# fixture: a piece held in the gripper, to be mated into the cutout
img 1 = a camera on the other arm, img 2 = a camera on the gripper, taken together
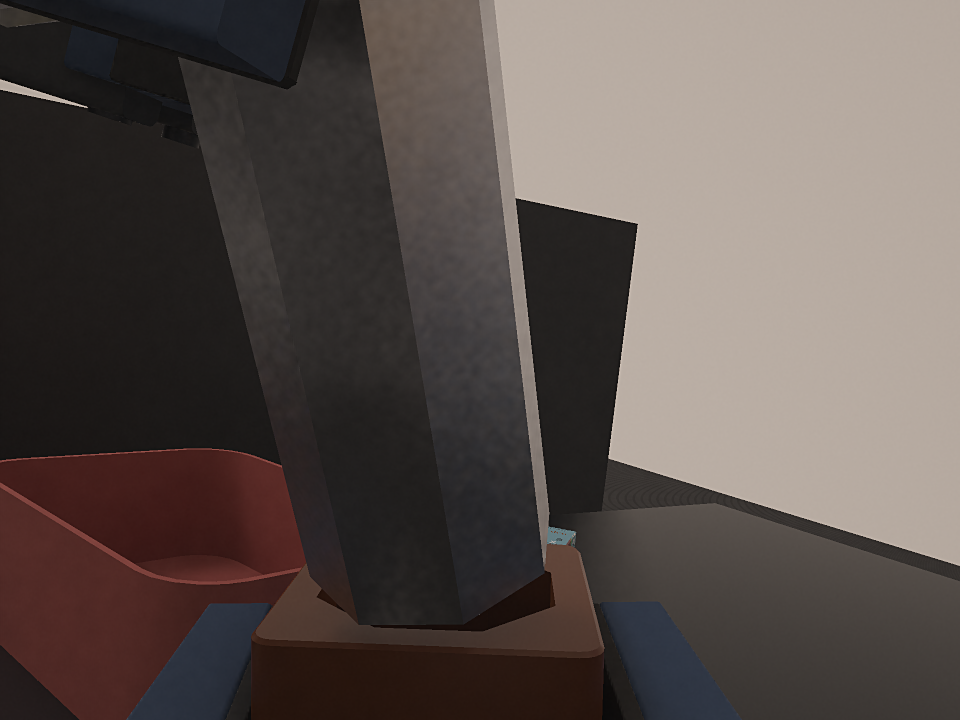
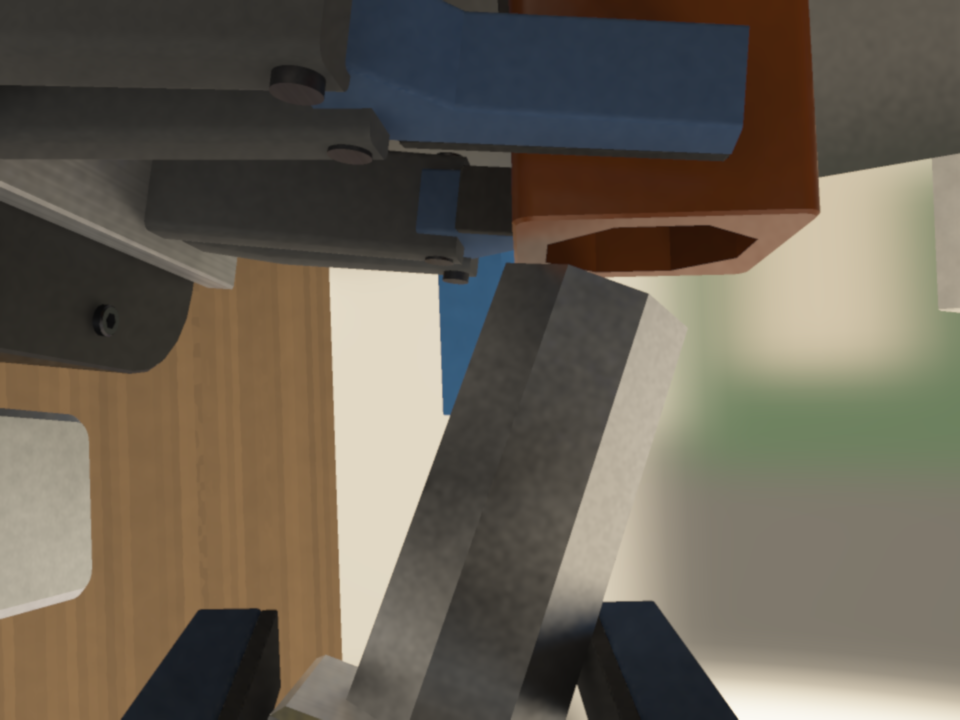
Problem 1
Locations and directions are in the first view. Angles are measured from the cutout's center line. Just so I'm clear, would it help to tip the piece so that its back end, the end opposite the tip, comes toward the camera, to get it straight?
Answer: No
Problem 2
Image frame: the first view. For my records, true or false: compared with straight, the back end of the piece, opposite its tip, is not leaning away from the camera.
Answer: True
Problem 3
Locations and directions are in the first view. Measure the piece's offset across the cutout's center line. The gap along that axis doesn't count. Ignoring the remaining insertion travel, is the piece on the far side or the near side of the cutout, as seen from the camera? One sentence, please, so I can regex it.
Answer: It is on the near side.
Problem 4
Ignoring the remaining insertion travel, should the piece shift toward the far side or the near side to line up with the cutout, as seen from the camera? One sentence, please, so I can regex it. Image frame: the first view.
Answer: It should shift toward the far side.
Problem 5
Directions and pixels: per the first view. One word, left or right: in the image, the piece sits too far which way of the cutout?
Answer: left
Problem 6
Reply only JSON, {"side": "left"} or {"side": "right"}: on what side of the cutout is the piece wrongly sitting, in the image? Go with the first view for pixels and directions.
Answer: {"side": "left"}
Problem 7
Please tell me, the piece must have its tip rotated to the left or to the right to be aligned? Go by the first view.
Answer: To the left.
